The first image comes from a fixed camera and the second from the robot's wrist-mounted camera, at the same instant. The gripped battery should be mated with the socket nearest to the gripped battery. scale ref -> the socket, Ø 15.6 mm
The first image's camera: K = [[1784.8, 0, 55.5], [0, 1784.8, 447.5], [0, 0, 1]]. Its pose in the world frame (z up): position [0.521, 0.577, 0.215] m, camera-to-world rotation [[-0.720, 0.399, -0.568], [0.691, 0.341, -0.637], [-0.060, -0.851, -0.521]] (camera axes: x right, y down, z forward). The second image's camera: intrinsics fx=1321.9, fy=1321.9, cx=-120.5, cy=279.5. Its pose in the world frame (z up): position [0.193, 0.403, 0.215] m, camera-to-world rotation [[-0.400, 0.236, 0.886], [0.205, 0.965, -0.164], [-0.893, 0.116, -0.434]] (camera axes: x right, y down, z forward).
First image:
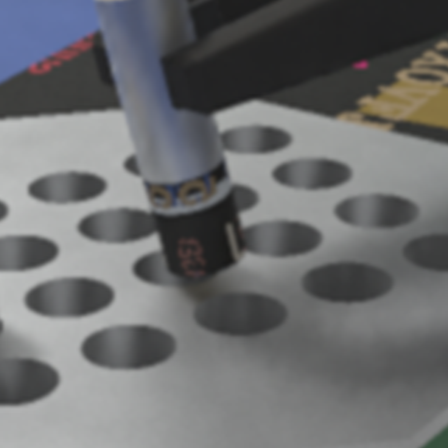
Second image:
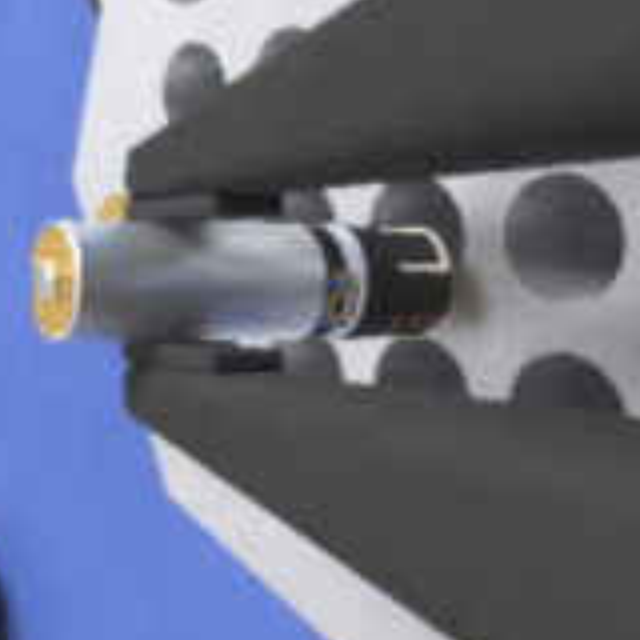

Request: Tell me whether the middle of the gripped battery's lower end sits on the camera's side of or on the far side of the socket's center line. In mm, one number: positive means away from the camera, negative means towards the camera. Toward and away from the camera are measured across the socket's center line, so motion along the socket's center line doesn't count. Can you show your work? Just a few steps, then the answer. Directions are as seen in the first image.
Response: The first image: leading end at (207, 259), socket at (176, 267)
The second image: leading end at (416, 282), socket at (414, 233)
Let g be the gap along the axis, d the offset away from the first image's camera, and s the offset to the right in the first image
s ≈ 5.3 mm
In the first image it looks 1.2 mm out along the axis: 0.9 g + 0.44 d = 1.2
In the second image it looks 6.1 mm across the axis (down is positive): -0.79 d + 0.61 s = 6.1
Solving: g = 3.1 mm, d = -3.6 mm
Answer: -3.6

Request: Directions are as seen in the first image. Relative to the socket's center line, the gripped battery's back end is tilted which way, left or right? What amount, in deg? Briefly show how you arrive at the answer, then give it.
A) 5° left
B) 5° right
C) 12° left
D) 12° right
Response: Leading end at (207, 259)
30 mm back along its center line: (165, 97)
If it were straight, that would be at (204, 92)
The difference has a component of 39.0 px left
At about 6.15 px/mm, that's 39.0 / 6.15 = 6.3 mm
Its back end leans asin(6.3 / 30) = 12° that way, so its leading end points right
Answer: C

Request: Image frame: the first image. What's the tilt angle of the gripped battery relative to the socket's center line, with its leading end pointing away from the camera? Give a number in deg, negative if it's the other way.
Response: 0

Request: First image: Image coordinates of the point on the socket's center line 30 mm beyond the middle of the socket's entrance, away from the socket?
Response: (172, 103)

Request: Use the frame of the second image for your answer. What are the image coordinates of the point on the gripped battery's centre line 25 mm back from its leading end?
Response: (241, 282)

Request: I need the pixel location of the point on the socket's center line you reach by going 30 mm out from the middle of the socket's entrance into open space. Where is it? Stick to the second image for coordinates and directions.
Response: (235, 259)

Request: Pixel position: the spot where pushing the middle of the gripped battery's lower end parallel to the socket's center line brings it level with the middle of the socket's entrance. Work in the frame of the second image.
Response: (433, 279)

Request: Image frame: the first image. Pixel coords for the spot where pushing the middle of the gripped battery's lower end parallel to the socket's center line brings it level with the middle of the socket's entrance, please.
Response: (207, 275)
